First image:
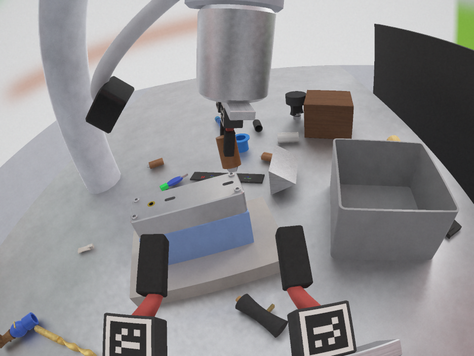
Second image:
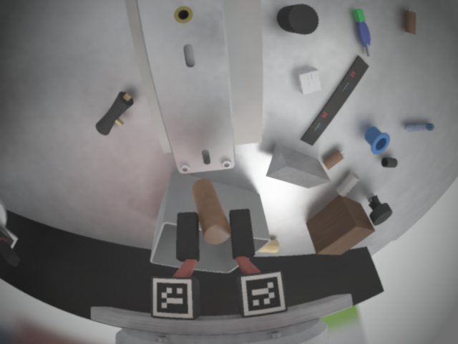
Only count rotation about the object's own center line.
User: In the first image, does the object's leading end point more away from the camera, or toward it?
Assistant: away
